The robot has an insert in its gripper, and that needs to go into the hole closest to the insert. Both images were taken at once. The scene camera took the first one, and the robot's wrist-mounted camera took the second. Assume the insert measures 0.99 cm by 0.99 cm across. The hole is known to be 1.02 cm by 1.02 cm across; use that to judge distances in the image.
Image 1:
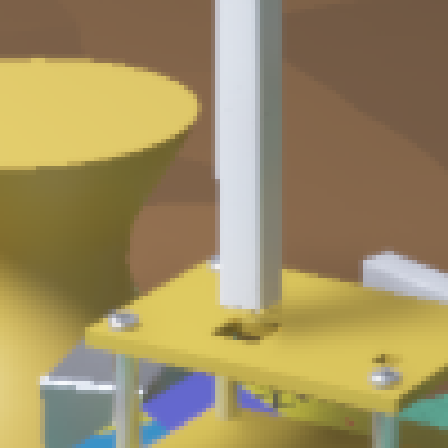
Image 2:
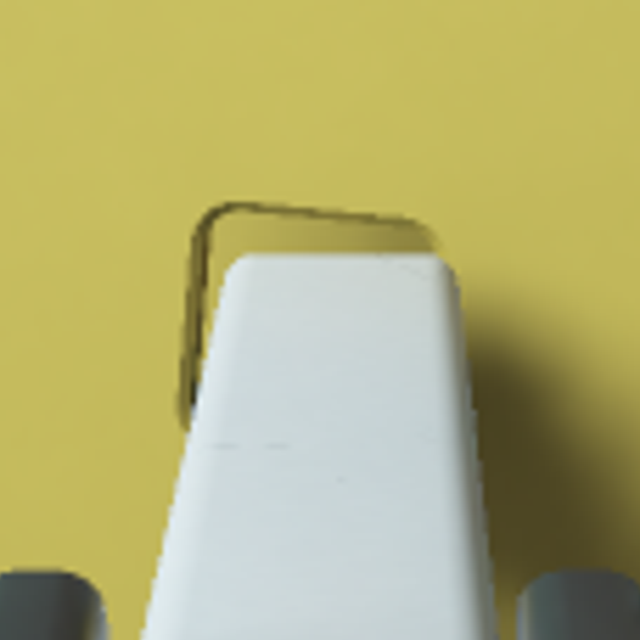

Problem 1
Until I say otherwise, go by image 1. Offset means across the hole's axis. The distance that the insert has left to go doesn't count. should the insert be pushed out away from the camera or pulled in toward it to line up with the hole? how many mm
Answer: pulled in toward the camera, 1 mm
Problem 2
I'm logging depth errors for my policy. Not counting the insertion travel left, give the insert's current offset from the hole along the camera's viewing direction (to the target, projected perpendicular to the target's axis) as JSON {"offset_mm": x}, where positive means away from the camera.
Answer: {"offset_mm": 1}
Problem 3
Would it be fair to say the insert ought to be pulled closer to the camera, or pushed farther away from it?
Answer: pulled
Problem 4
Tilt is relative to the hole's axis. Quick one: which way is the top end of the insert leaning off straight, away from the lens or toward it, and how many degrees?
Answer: Away from the lens, 4.2°
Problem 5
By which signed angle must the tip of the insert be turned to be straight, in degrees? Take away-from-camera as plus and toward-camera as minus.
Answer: +4.2°
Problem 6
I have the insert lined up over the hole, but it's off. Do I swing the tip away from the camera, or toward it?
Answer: Away from the camera.
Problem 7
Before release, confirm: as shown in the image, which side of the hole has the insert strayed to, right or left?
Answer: Right
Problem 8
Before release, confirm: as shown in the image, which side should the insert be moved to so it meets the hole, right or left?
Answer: Left
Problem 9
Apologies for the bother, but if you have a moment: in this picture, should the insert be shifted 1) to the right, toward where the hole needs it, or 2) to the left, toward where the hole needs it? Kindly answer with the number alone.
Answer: 2
